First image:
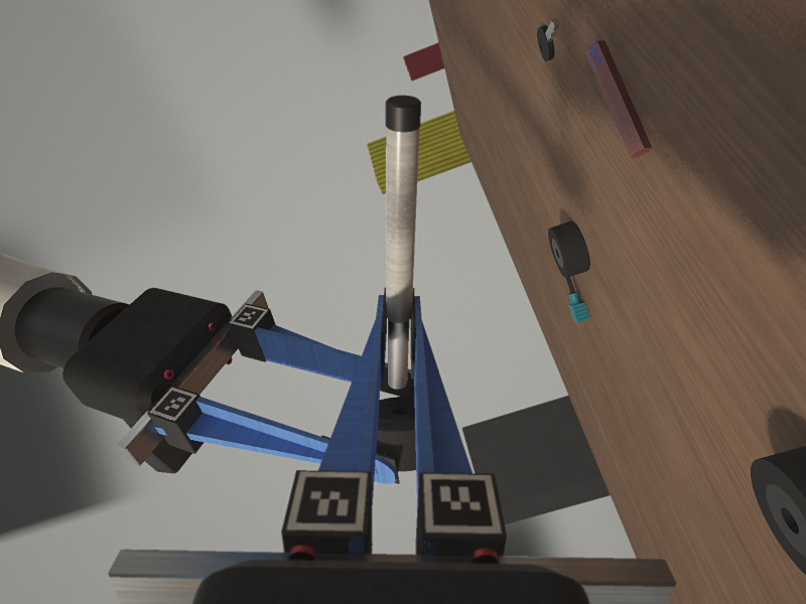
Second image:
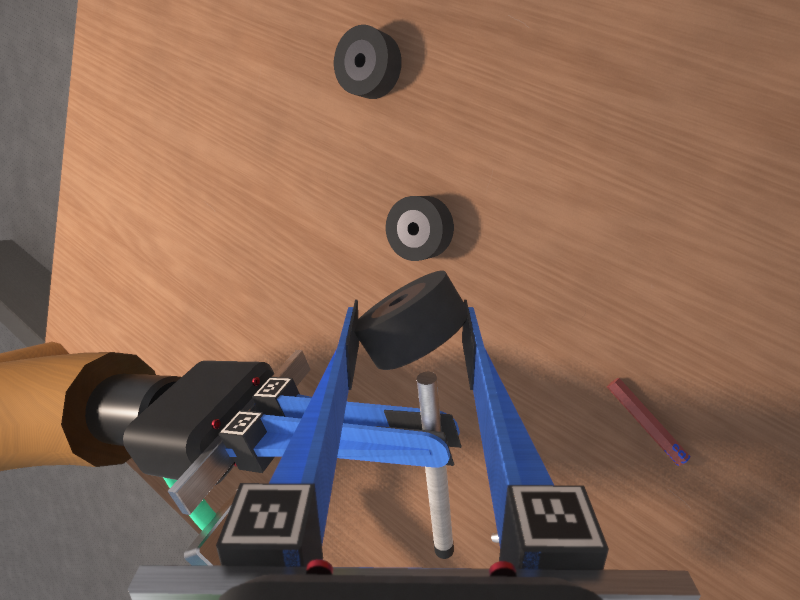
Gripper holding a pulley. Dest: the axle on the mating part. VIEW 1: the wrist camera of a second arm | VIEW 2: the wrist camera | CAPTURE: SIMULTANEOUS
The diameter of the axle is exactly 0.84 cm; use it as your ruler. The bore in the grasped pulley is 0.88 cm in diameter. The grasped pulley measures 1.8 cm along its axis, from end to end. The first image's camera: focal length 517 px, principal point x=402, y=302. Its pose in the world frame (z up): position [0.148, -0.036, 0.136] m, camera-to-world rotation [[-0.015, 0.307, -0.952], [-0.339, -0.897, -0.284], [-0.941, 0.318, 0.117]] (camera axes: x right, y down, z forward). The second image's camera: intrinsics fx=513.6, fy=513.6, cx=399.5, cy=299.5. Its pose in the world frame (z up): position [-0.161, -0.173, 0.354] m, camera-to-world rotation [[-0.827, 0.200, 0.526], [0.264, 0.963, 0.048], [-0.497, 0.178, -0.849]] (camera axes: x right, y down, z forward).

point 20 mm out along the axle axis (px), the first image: x=396, y=412
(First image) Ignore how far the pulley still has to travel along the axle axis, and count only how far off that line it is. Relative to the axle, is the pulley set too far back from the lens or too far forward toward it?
Too far forward toward the lens, 0.9 mm.
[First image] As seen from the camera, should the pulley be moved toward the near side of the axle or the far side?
far
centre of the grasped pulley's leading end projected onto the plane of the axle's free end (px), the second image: x=426, y=374
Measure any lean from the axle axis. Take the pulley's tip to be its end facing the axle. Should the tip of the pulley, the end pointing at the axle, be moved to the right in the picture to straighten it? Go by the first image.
Yes
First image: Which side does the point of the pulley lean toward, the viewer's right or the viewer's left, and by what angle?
The viewer's left, 5.0°
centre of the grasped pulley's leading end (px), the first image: x=401, y=411
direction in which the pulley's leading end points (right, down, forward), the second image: [0.52, 0.83, 0.19]
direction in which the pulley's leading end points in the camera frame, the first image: [-0.06, -0.99, -0.14]
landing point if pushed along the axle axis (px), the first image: x=402, y=383
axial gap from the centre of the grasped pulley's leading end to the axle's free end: 18.3 mm
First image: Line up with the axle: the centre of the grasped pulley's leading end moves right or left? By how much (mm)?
2.1 mm left
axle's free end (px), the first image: x=397, y=381
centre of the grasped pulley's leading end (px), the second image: x=422, y=338
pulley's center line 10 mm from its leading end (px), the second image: x=409, y=317
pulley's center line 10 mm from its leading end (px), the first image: x=402, y=432
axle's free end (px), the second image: x=426, y=378
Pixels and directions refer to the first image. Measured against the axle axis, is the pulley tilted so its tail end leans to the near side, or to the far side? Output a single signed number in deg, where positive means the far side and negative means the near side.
-30.3
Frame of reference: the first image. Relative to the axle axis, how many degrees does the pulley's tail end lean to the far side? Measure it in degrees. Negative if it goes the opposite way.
-30.3
